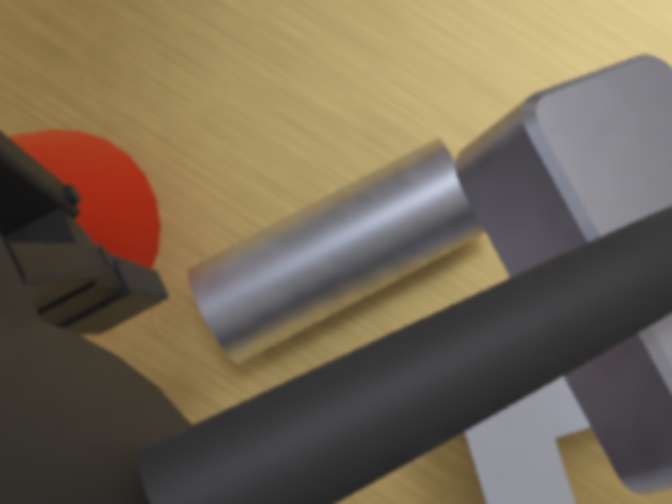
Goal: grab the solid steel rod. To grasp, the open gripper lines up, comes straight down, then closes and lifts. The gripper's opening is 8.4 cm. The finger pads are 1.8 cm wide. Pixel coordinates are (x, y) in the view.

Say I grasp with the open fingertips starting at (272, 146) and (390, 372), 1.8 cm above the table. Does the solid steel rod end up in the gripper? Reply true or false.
true
